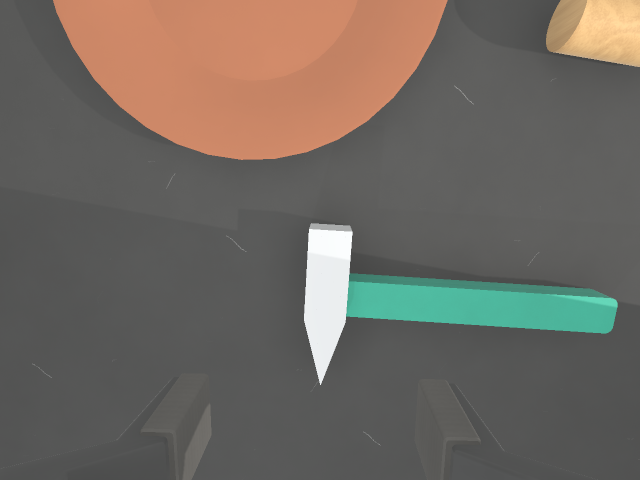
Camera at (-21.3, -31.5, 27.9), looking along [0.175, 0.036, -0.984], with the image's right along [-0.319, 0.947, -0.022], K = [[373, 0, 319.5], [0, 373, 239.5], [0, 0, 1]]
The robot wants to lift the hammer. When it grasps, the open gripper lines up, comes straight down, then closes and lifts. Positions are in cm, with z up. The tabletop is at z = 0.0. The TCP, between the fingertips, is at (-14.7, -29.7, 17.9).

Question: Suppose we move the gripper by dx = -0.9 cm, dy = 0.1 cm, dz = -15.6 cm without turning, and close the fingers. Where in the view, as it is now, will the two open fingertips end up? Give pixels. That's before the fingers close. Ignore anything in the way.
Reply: (284, 259) and (371, 260)

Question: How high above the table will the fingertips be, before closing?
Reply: 2.3 cm

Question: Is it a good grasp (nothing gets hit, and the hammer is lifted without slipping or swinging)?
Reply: Yes

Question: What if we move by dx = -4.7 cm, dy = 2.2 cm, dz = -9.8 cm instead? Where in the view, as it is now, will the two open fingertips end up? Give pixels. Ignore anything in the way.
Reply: (329, 231) and (444, 233)

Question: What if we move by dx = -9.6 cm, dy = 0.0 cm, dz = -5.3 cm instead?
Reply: (317, 115) and (474, 117)

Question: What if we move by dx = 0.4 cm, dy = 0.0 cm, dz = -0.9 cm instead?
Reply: (216, 399) and (405, 403)

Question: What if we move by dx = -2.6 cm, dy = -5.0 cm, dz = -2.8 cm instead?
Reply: (120, 253) and (291, 256)

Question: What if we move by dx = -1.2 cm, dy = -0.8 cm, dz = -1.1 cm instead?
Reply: (206, 344) and (396, 349)

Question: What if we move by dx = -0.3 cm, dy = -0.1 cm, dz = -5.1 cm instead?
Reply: (247, 325) and (389, 328)

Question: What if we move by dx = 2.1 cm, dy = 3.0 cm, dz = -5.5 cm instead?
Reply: (298, 389) and (432, 393)

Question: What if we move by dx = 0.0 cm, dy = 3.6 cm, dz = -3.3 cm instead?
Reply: (326, 382) and (485, 386)
